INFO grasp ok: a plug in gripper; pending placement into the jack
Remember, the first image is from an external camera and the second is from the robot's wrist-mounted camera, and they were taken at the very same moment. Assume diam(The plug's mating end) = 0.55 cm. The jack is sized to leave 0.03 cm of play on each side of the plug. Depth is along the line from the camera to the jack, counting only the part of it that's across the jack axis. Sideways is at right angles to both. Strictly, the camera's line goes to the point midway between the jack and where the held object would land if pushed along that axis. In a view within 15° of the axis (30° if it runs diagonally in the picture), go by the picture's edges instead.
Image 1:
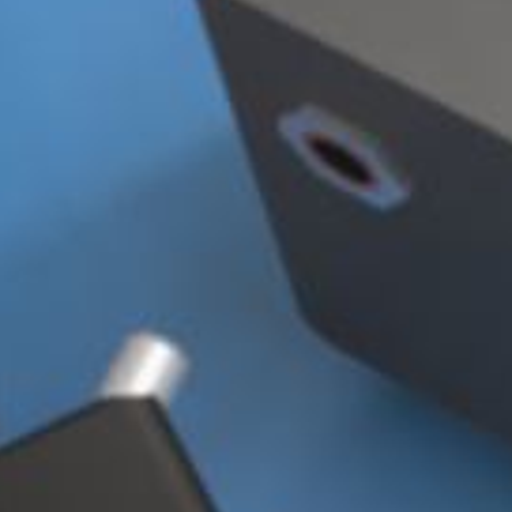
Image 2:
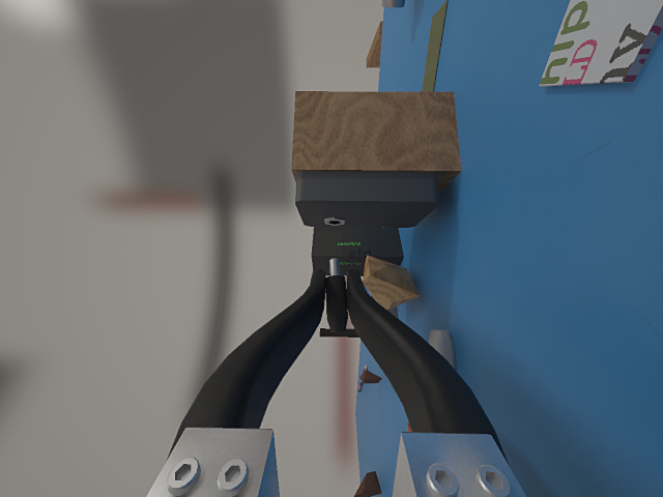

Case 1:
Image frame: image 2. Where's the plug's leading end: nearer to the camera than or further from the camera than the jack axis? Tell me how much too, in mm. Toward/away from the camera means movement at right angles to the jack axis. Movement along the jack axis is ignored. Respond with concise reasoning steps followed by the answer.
Image 2: tip at (334, 259), jack at (334, 222)
Image 1: tip at (162, 344), jack at (341, 161)
Let g be the gap along the axis, d the offset away from image 2's camera, and s the offset to the right in image 2
s ≈ 0.1 mm
In image 2 it looks 21.2 mm out along the axis: 0.95 g + 0.3 d = 21.2
In image 1 it looks -2.9 mm across the axis (right is positive): -0.93 d + 0.37 s = -2.9
Solving: g = 21.3 mm, d = 3.2 mm
So: 3.2 mm further
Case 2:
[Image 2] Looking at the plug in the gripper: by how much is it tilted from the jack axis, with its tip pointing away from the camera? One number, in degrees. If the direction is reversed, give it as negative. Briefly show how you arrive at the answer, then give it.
If it were straight, the plug would be seen about 81° from end-on
It's seen about 73° from end-on
Its back end leans 81 - 73 = 8° nearer to the camera, so its tip points further from the camera
So: 8
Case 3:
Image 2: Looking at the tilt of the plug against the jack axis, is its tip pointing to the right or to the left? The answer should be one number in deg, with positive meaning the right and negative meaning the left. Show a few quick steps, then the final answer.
Tip at (334, 259)
30 mm back along its center line: (337, 312)
If it were straight, that would be at (333, 312)
The difference has a component of 3.5 px to the right
At about 1.83 px/mm, that's 3.5 / 1.83 = 1.9 mm
Its back end leans asin(1.9 / 30) = 4° that way, so its tip points to the left
So: -4
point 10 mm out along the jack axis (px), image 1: (273, 254)
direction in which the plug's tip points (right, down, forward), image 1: [0.36, -0.85, 0.39]
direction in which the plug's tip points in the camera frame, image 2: [-0.05, -0.94, 0.33]
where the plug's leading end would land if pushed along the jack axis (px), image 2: (334, 223)
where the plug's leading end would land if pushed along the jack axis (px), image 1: (310, 145)
